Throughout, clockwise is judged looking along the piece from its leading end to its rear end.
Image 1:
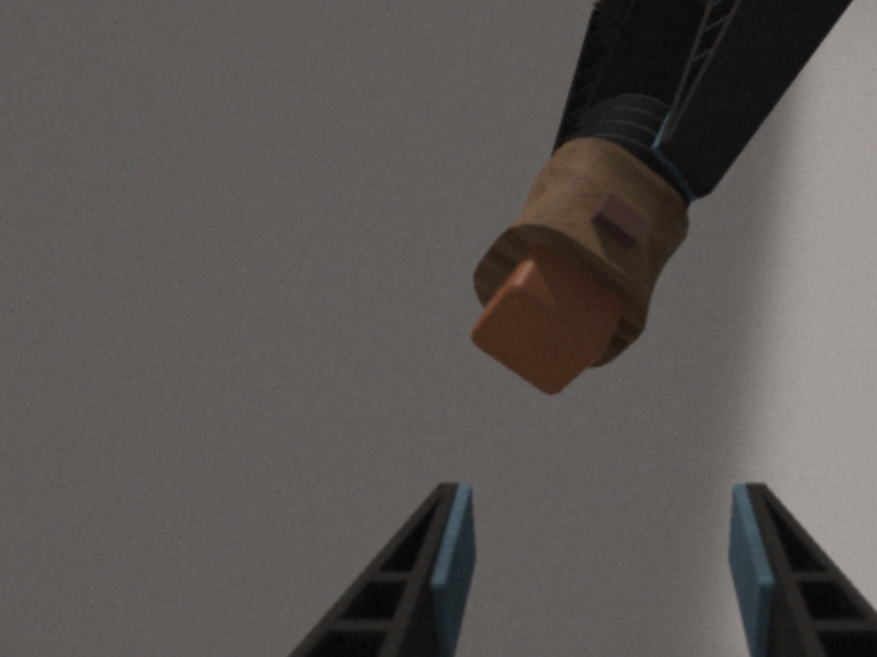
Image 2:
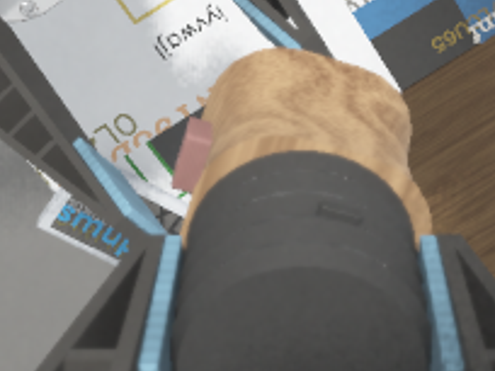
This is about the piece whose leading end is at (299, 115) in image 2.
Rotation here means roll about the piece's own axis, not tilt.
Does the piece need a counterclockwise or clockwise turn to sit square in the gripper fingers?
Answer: clockwise
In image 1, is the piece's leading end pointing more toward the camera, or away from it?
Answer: toward
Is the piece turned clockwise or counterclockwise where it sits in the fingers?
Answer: counterclockwise
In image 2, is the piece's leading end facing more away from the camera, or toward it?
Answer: away
